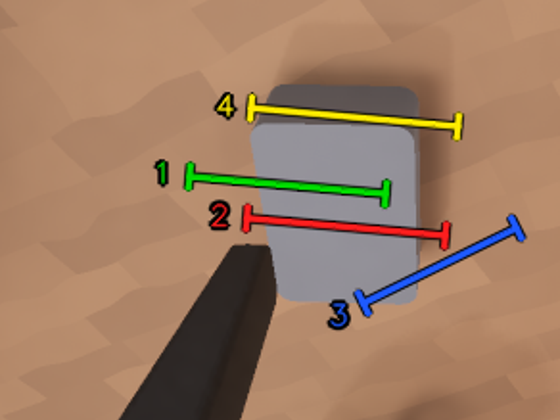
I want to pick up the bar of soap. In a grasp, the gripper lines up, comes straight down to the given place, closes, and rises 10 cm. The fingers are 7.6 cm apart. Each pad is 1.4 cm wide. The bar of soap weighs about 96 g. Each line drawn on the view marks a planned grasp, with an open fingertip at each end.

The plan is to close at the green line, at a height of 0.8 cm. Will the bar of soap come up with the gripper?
No
